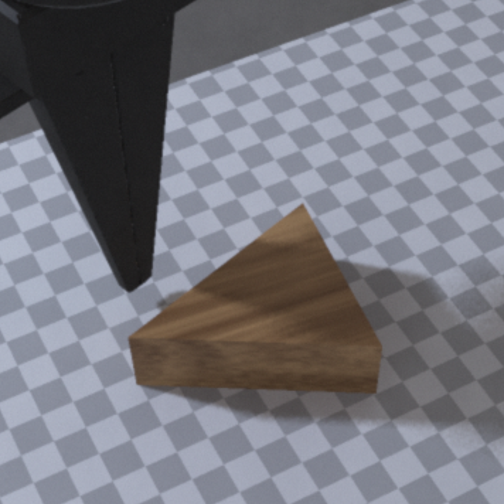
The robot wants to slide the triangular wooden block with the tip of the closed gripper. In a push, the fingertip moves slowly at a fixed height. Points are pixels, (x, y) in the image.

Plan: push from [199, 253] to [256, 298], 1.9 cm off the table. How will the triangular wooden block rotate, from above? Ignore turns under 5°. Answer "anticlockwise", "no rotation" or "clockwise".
no rotation

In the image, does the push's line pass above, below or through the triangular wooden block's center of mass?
Through it

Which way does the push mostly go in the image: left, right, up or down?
right
